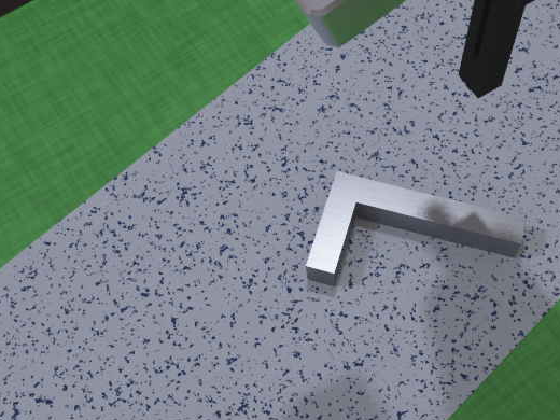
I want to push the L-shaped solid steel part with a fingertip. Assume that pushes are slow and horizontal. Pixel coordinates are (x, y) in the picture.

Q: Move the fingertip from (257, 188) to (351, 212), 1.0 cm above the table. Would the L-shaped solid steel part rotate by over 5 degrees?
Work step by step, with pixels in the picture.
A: In the picture, it goes mostly right.
The center of mass is at (398, 222).
The push's line passes through the center of mass.
Pushing right, through the center of mass, slides it with almost no turn.
Answer: No.
